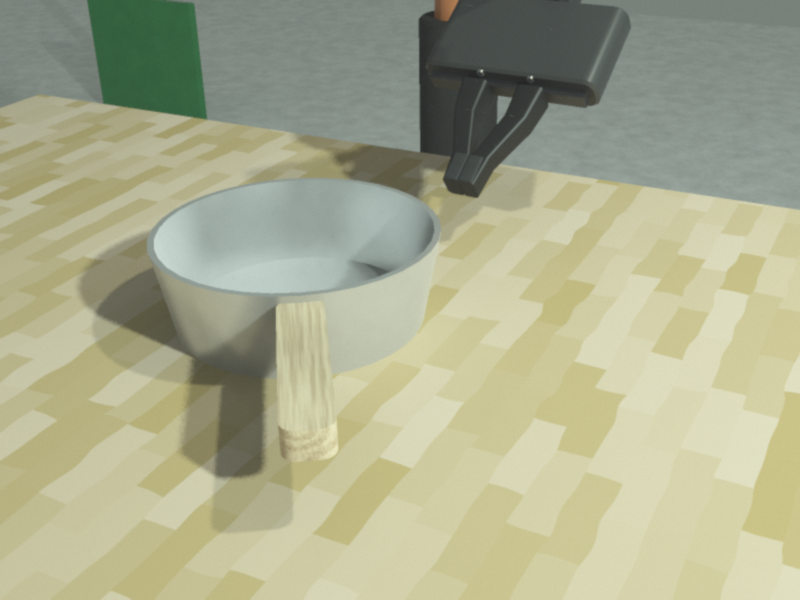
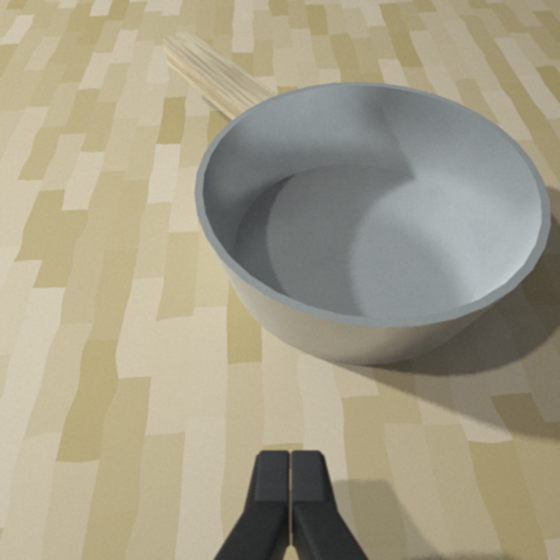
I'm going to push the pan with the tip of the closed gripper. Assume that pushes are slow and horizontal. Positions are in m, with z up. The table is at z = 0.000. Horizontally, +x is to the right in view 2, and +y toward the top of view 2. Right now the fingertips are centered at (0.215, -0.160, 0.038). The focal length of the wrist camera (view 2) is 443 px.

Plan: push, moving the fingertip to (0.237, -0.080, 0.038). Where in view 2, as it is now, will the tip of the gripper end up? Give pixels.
(340, 264)

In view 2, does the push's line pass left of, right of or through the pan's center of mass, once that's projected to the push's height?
Through it

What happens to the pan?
It slides along with almost no turn.
